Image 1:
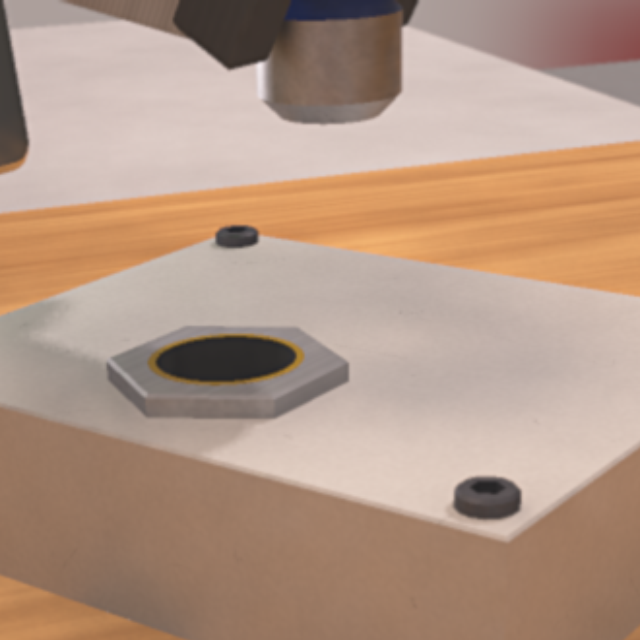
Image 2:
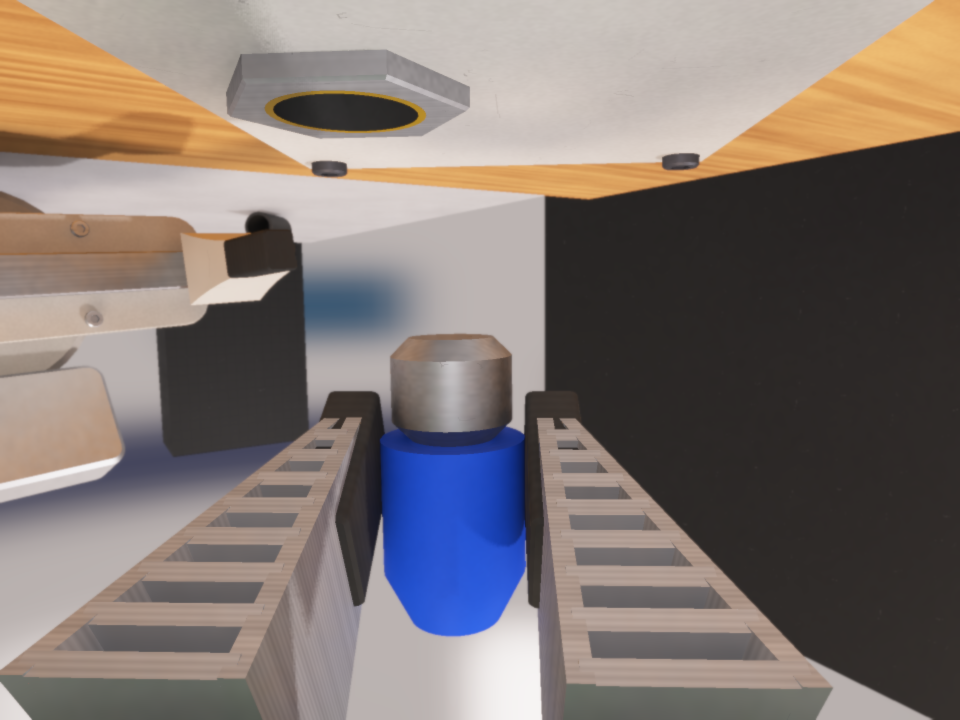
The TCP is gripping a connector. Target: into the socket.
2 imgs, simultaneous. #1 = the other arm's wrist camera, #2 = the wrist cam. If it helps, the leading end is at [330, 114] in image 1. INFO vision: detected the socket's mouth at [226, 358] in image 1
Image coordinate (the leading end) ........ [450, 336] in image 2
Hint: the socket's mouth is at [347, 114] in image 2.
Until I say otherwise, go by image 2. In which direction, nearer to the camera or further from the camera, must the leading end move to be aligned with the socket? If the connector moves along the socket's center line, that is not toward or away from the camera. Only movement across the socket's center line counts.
Nearer
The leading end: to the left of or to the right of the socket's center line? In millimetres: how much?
12.6 mm right
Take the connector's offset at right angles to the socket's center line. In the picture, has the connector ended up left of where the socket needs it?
No
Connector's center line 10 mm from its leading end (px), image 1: [328, 24]
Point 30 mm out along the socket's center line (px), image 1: [213, 105]
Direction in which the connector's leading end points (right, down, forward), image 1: [0.03, 0.89, 0.45]
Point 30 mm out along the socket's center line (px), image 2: [354, 359]
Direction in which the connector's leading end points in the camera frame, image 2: [-0.01, -0.99, -0.11]
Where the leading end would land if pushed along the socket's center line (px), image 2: [447, 128]
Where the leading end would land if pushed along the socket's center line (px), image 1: [334, 343]
